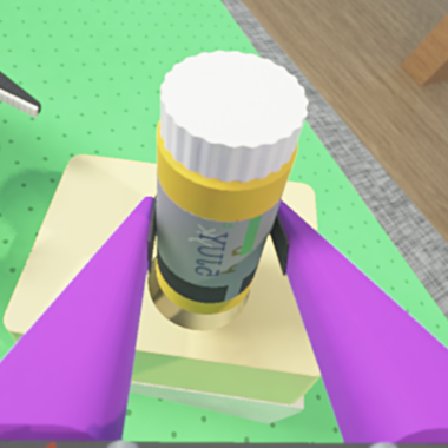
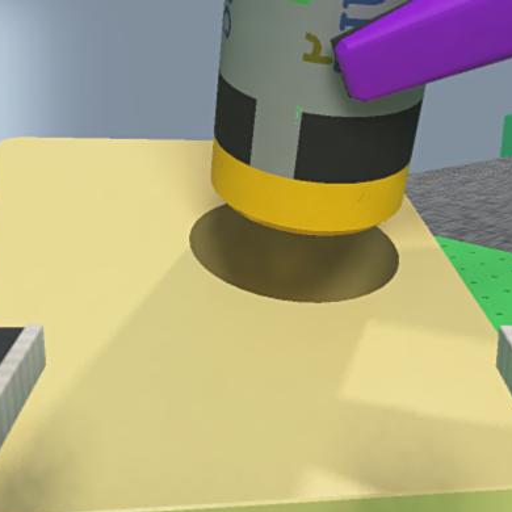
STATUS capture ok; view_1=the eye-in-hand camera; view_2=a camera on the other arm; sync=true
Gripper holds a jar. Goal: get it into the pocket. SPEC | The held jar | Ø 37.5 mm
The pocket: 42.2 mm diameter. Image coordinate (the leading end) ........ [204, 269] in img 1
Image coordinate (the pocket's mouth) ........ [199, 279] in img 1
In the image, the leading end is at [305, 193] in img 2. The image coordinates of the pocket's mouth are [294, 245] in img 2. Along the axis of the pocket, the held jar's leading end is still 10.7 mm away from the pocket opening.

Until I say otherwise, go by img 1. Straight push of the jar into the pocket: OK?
Yes. It's lined up and straight, so push it straight in.
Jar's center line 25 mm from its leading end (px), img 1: [210, 234]
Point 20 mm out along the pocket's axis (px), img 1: [202, 254]
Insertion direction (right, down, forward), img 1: [-0.06, 0.67, 0.74]
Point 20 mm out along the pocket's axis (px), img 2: [307, 153]
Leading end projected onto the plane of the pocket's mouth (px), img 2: [298, 241]
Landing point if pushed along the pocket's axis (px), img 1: [202, 282]
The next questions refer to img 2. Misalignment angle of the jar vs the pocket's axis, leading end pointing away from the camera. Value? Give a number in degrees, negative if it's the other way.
0
